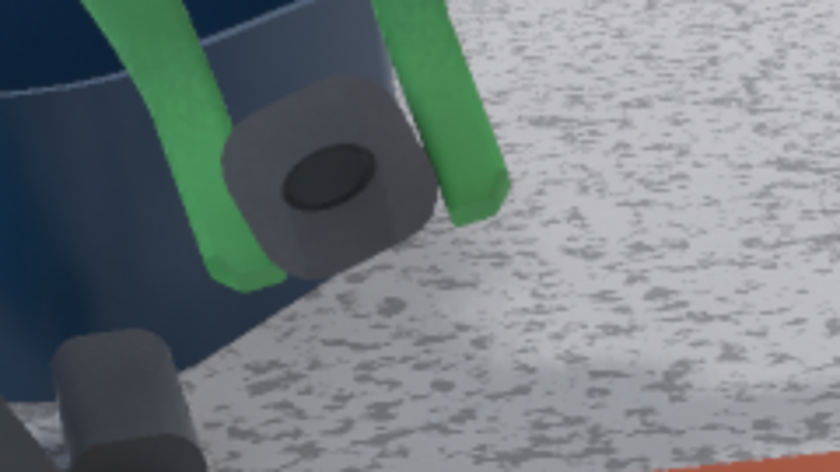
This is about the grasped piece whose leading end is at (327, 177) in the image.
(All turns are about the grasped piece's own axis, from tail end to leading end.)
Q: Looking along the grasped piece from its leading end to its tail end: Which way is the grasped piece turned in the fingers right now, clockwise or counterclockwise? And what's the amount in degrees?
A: 10° counterclockwise

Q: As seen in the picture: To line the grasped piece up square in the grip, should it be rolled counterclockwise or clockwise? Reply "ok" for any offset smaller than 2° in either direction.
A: clockwise

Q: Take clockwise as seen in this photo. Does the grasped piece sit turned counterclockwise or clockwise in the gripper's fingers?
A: counterclockwise

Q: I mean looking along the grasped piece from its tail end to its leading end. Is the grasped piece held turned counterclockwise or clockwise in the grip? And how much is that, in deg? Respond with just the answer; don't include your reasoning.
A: 10° clockwise
